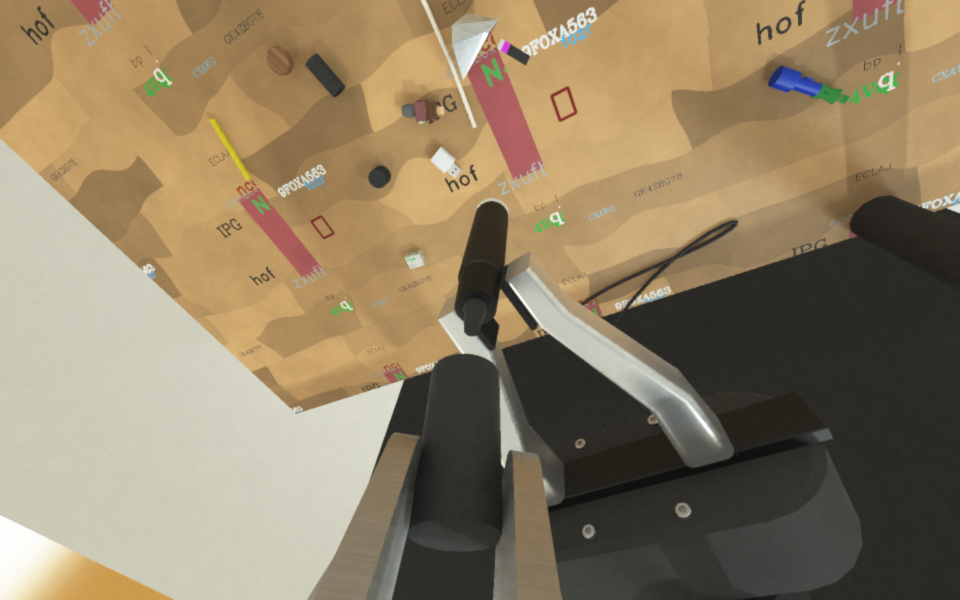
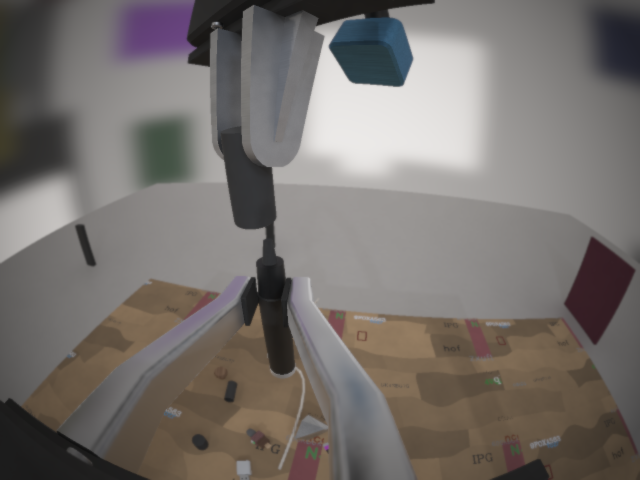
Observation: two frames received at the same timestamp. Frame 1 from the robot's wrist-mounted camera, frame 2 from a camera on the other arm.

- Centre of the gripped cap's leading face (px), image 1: (465, 374)
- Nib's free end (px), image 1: (471, 330)
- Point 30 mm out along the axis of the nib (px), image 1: (453, 429)
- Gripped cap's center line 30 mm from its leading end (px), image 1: (457, 509)
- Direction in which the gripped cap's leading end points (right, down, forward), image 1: [0.02, -0.65, 0.76]
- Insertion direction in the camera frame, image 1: [0.10, -0.55, 0.83]
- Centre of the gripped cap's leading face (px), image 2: (255, 219)
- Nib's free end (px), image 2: (267, 240)
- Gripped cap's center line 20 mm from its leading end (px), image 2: (248, 168)
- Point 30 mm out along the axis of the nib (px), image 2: (262, 166)
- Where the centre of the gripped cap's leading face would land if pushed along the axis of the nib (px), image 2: (258, 244)
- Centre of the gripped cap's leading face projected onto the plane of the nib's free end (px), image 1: (470, 345)
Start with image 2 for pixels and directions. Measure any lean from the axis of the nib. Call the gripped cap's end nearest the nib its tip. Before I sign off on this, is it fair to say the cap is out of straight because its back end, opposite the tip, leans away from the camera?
No
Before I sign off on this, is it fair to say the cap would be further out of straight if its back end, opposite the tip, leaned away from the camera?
No
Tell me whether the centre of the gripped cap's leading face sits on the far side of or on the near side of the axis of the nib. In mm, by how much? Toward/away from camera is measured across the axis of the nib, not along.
Near side, 3 mm
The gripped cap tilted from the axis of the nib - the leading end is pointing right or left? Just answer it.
Right
